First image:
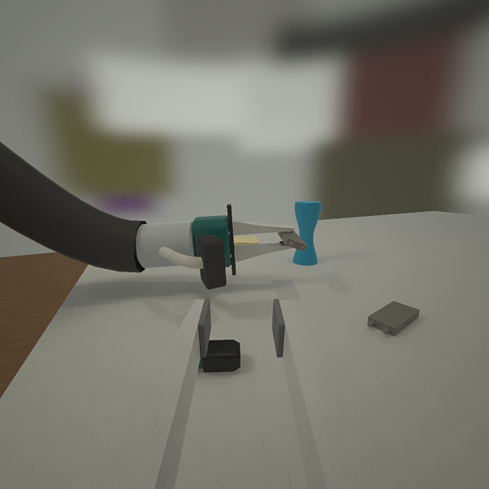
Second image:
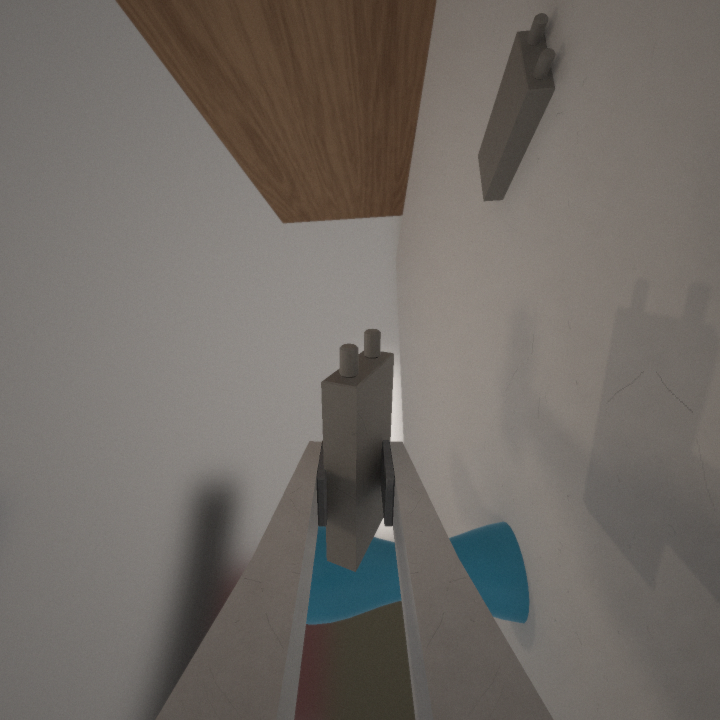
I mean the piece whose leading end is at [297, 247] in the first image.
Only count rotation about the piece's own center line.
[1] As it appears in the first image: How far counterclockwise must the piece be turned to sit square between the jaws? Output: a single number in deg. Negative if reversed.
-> 24.3
